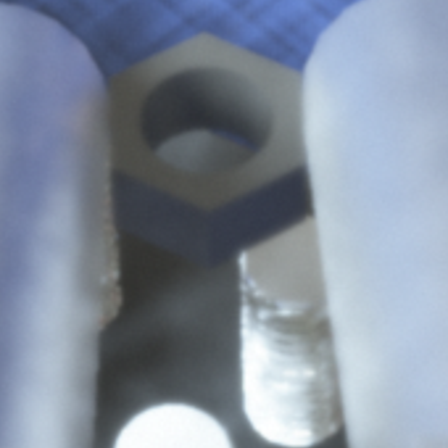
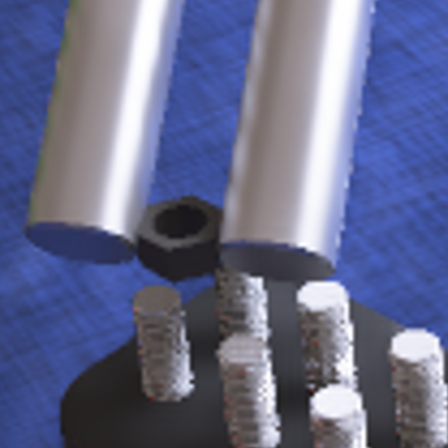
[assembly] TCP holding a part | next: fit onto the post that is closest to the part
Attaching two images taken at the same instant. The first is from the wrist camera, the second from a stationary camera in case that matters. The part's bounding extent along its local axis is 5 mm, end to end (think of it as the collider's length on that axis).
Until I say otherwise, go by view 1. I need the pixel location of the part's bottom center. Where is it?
(207, 181)

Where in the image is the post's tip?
(296, 258)

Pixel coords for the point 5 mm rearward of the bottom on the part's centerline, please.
(206, 120)

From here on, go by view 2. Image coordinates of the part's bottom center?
(185, 257)

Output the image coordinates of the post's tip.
(155, 298)

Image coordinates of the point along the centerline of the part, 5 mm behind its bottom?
(180, 222)

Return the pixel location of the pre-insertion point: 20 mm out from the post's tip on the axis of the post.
(136, 162)

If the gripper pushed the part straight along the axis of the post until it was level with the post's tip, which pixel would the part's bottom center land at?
(191, 302)

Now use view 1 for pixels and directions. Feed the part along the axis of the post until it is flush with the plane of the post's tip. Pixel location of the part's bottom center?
(211, 260)

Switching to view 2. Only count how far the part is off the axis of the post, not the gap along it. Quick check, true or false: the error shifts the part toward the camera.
True

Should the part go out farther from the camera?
Yes

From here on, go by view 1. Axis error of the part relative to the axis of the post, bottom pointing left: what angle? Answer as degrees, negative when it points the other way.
1.0

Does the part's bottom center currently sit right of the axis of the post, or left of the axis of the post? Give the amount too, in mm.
Left, 4.5 mm
